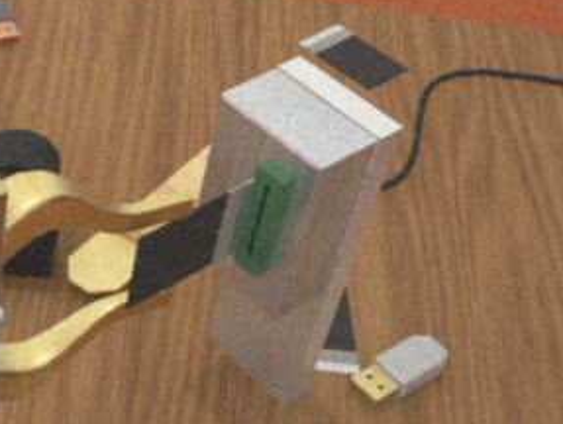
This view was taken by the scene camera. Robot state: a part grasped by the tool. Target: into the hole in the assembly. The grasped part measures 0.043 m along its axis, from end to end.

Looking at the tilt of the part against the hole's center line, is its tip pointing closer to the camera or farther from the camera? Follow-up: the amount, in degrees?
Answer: 0 deg
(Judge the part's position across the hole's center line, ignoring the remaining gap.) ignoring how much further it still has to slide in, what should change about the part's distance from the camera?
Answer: make it closer
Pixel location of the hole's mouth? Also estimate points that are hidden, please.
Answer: [256, 223]
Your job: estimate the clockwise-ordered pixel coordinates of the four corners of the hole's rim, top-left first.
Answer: [265, 184], [269, 187], [248, 261], [244, 258]
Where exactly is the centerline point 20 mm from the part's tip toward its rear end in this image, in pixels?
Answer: [193, 242]
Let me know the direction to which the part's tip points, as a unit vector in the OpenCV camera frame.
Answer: [0.80, -0.38, 0.46]
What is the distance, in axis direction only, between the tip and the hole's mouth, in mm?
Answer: 1
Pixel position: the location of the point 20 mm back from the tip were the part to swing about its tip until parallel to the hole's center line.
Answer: [193, 242]
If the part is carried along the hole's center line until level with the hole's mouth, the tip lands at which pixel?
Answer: [246, 214]
